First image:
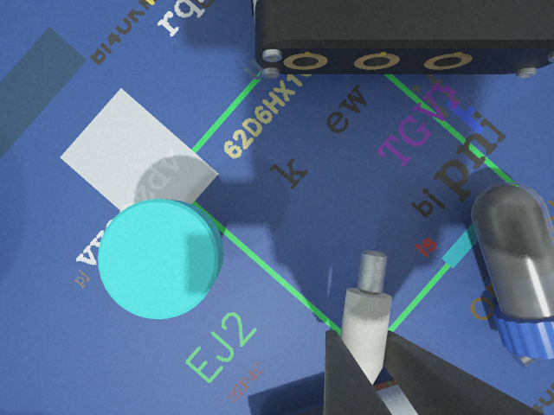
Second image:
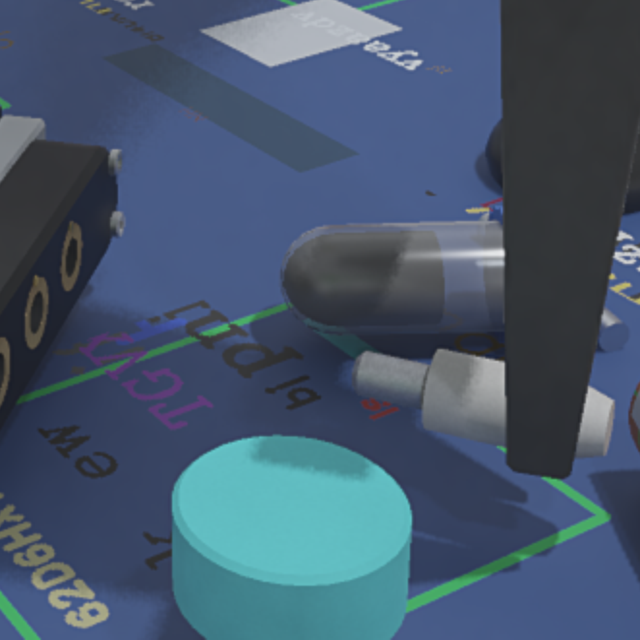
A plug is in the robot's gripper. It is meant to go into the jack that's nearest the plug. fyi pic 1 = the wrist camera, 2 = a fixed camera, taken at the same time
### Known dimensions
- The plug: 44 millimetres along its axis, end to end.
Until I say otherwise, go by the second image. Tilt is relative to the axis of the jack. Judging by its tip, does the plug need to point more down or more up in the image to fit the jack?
down

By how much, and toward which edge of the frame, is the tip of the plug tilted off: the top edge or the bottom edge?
4° toward the top edge

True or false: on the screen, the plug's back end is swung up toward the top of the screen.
False

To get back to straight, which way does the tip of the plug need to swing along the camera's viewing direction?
Toward the camera

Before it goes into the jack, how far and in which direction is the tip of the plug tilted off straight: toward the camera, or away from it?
7° away from the camera

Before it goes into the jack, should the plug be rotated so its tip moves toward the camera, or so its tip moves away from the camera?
It should be rotated so its tip moves toward the camera.

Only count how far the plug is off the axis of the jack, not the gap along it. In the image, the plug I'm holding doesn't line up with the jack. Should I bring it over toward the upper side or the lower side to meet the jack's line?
upper

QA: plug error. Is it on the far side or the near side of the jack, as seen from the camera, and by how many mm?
Far side, 1.6 mm
